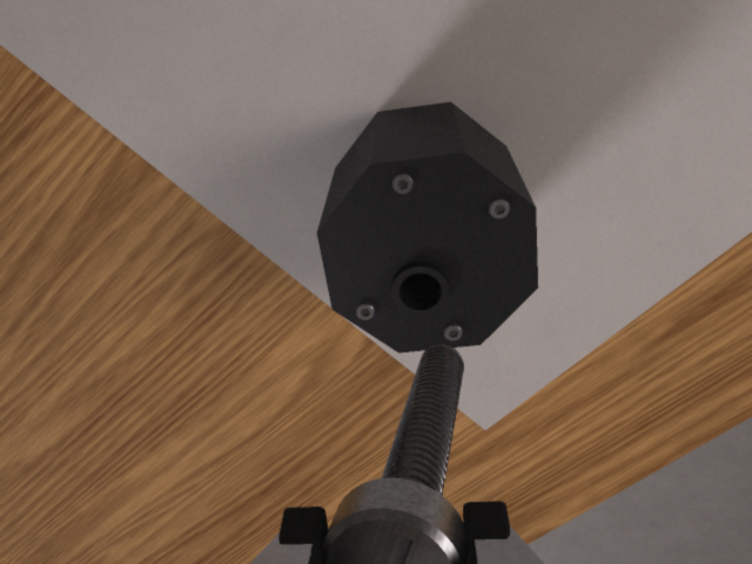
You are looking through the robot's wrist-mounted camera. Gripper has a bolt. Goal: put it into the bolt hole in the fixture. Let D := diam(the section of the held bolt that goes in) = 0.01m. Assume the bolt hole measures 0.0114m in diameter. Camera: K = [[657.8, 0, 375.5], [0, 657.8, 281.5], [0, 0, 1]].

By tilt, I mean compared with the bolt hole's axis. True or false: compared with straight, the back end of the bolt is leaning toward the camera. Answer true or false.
true
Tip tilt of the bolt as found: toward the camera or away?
As found, the tip is tilted 11° away from the camera.
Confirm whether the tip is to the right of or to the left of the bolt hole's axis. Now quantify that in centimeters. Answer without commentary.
0.41 cm right
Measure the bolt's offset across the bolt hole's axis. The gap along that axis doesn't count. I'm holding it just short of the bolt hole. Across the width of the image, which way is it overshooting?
To the right.
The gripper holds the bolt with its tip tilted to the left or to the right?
The tip is tilted to the right.
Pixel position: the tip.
(442, 363)
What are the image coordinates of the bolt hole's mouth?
(420, 292)
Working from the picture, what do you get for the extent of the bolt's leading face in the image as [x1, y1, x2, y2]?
[420, 343, 463, 383]
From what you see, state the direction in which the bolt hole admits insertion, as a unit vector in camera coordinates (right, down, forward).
[0.04, -0.47, 0.88]
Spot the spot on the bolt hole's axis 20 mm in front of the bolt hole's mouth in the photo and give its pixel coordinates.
(422, 332)
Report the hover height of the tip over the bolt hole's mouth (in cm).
3.34
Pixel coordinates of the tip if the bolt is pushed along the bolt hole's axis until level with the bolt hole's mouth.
(435, 290)
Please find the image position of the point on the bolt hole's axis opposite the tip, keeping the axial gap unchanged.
(423, 364)
